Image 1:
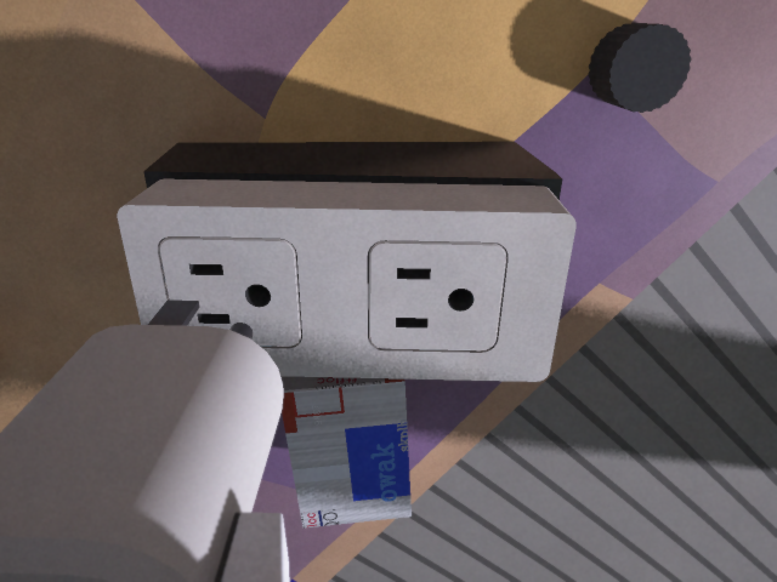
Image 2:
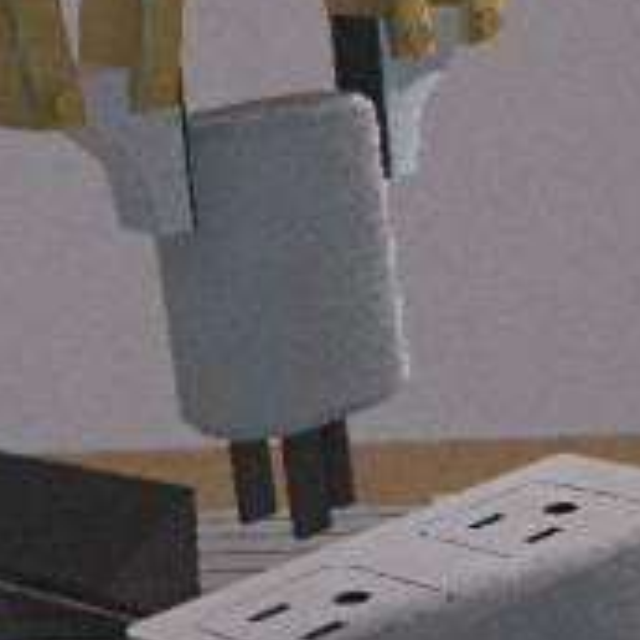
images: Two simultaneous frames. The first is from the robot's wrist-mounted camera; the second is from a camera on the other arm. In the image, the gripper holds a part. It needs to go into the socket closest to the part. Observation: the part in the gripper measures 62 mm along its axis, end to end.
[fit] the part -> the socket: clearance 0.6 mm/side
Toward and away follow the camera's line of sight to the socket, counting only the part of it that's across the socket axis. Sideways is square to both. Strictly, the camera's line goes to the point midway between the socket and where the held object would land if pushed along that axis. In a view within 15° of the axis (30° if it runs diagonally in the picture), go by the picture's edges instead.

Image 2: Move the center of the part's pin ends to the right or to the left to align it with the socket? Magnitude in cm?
0.03 cm left
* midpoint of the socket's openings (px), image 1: (232, 295)
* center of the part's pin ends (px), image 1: (213, 330)
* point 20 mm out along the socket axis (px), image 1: (205, 342)
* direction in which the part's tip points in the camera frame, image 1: [0.02, -0.45, 0.89]
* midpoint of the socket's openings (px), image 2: (322, 610)
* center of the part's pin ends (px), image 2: (312, 517)
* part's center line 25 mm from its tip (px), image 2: (290, 353)
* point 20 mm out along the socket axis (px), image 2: (305, 481)
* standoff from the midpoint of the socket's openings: 1.46 cm
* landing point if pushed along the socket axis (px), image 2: (324, 611)
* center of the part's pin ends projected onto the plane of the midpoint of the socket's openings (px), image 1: (232, 297)
